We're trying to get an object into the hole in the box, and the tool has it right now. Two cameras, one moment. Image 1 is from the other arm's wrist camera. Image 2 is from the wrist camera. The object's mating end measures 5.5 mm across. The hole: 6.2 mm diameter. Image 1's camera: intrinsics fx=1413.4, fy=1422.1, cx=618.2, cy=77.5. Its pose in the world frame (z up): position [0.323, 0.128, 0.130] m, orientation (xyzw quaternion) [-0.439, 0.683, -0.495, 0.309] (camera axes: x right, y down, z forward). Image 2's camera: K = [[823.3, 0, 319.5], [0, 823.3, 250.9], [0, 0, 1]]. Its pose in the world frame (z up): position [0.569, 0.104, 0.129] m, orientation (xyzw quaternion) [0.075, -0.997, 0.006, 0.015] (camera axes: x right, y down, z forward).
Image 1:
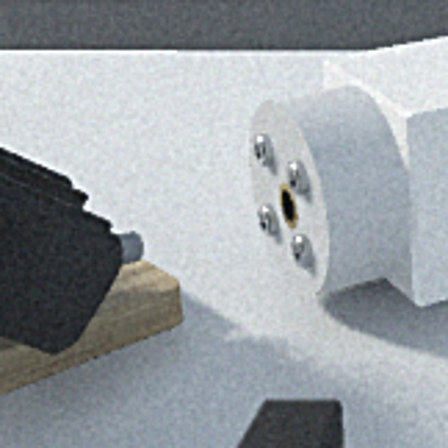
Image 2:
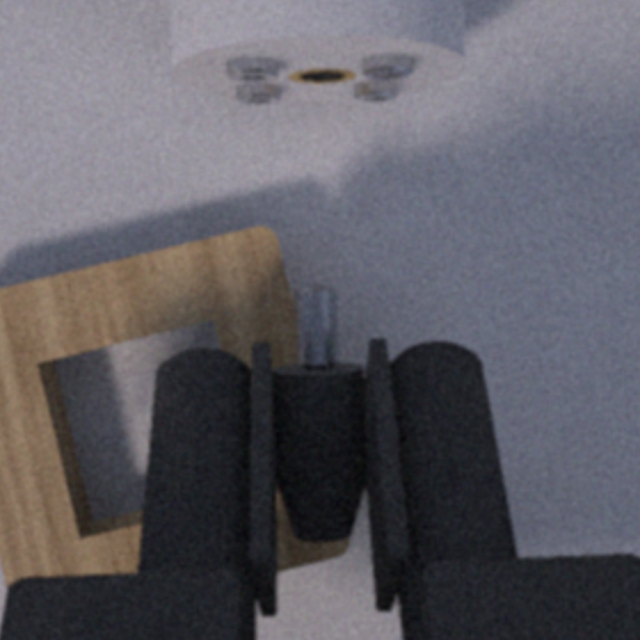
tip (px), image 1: (140, 244)
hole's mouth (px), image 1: (288, 205)
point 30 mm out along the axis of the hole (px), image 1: (126, 244)
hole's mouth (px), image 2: (322, 76)
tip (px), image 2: (316, 284)
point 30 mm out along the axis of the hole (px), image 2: (328, 306)
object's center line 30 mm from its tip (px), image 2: (322, 513)
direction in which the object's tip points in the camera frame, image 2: [-0.03, -1.00, 0.01]
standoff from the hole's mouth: 27 mm
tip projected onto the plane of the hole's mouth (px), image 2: (310, 79)
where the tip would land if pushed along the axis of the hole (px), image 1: (285, 210)
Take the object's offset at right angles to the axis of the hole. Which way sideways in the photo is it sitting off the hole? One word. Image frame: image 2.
left
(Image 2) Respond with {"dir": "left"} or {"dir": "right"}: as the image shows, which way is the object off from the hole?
{"dir": "left"}
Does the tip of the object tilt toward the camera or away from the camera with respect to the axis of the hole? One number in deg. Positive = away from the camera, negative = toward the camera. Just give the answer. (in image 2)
0
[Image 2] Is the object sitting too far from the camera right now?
Yes
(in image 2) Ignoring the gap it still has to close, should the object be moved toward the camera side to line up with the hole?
Yes
